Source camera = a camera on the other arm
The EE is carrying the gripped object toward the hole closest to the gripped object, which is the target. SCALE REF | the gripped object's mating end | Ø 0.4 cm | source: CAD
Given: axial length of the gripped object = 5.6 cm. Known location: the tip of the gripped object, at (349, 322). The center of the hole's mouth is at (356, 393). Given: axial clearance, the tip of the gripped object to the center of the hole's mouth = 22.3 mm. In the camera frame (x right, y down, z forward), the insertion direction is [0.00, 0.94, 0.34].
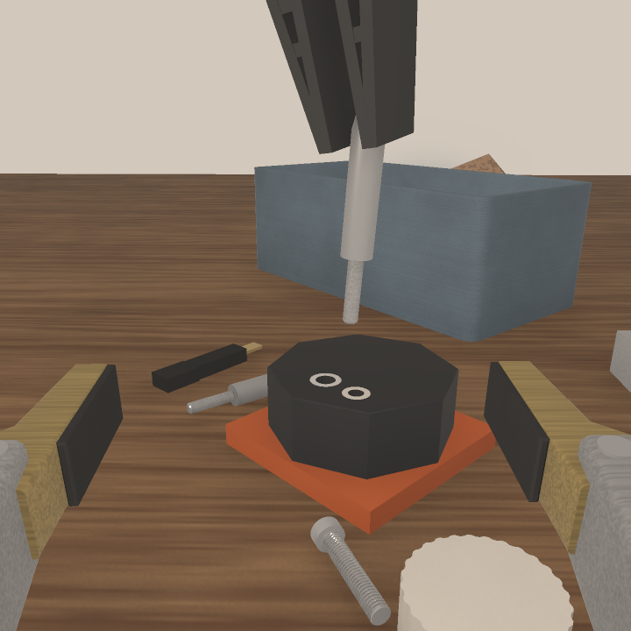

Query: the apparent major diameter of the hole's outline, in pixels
16

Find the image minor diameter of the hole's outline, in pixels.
7

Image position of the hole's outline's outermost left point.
(347, 392)

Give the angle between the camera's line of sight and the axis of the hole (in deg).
64

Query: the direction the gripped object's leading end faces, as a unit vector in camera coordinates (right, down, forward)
[-0.07, 0.93, 0.36]

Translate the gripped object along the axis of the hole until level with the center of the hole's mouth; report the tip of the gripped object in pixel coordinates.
(348, 397)

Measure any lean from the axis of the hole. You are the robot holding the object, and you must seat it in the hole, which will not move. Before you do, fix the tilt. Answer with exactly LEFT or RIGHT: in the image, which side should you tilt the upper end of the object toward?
LEFT

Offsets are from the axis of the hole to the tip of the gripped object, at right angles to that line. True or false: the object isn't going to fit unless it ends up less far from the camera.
False

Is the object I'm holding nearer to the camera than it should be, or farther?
It's nearer than it should be.

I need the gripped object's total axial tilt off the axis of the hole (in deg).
4
